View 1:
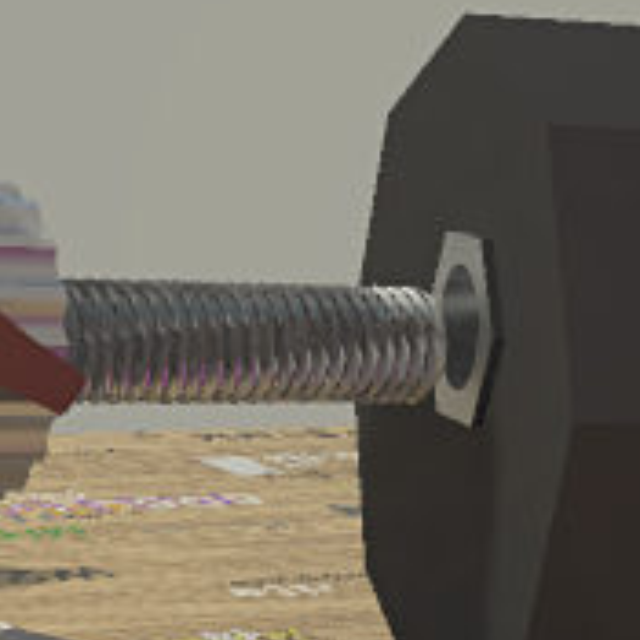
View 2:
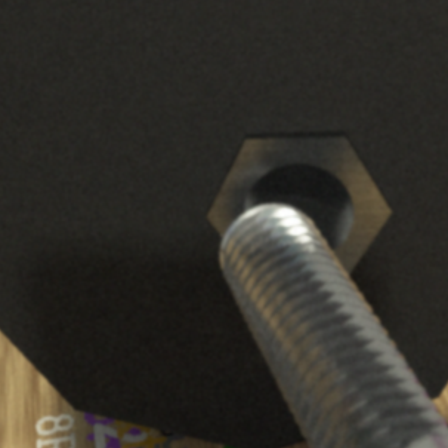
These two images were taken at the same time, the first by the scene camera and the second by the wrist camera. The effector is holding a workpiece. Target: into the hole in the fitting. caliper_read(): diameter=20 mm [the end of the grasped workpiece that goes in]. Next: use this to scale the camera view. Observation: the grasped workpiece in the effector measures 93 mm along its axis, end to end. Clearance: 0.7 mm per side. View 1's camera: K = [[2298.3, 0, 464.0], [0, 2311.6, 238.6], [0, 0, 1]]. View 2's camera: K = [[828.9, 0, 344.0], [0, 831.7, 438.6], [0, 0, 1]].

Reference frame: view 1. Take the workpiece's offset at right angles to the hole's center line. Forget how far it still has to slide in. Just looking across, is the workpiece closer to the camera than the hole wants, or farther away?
farther away
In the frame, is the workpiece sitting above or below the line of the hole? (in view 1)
Below
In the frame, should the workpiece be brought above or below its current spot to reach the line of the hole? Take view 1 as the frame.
Above
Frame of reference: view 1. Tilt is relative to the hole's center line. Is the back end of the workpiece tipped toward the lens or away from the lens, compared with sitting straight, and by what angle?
Toward the lens, 18°
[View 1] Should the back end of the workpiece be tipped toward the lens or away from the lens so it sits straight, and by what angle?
Away from the lens, 18°
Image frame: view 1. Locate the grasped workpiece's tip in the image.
(415, 344)
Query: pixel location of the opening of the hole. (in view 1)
(458, 327)
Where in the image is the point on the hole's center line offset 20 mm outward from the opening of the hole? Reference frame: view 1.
(344, 324)
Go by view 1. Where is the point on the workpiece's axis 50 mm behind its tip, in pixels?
(160, 342)
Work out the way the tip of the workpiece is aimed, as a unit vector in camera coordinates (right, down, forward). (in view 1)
[0.80, 0.04, 0.60]
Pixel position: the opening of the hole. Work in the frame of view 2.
(299, 214)
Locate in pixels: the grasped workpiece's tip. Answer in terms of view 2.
(267, 248)
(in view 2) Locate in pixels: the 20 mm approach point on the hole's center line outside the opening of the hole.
(300, 276)
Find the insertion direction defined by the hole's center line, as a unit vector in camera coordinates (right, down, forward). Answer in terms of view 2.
[-0.05, -0.73, 0.68]
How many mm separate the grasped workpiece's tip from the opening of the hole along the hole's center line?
5.4 mm
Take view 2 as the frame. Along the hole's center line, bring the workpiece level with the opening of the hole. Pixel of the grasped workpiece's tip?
(267, 232)
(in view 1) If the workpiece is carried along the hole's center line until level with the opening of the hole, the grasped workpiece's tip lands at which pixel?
(445, 345)
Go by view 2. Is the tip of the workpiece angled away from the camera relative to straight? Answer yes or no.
yes
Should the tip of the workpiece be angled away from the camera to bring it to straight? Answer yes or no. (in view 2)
no
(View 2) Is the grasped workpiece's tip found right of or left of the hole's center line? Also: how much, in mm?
left, 6.2 mm
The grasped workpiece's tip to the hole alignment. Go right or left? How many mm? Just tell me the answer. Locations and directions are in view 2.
right, 6.2 mm
